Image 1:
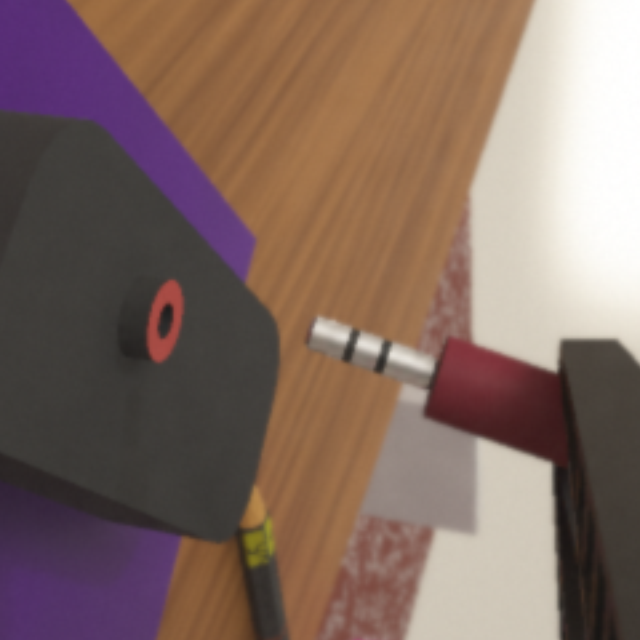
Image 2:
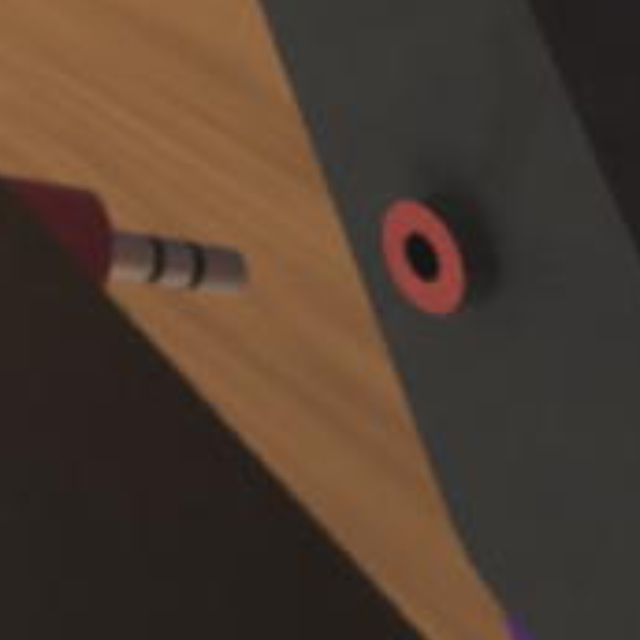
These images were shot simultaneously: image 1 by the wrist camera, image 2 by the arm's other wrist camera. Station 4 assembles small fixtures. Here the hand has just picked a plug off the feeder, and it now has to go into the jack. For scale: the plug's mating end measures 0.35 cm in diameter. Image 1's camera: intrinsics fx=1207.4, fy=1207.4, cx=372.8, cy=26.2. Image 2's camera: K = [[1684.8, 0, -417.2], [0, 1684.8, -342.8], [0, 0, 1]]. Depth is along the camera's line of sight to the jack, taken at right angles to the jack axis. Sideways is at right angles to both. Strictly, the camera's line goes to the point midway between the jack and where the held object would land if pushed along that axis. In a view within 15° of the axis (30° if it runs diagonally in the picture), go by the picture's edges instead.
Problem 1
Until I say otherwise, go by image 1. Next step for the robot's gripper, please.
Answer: Tilt the plug's tail end 10 degrees up in the image and 14 degrees toward the camera, pivoting on its tip. Shift the plug 1.2 mm down in the image and 1.9 mm toward the camera. Then slide it straight in.
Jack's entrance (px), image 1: (165, 320)
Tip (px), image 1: (308, 330)
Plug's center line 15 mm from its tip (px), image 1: (444, 378)
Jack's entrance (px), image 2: (422, 256)
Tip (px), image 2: (237, 272)
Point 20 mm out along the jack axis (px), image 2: (202, 302)
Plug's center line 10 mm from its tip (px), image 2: (126, 254)
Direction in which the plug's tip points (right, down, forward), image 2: [0.95, 0.22, 0.23]
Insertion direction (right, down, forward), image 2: [0.96, -0.08, 0.26]
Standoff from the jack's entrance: 15.2 mm
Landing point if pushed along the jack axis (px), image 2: (401, 239)
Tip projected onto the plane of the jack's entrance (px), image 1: (174, 310)
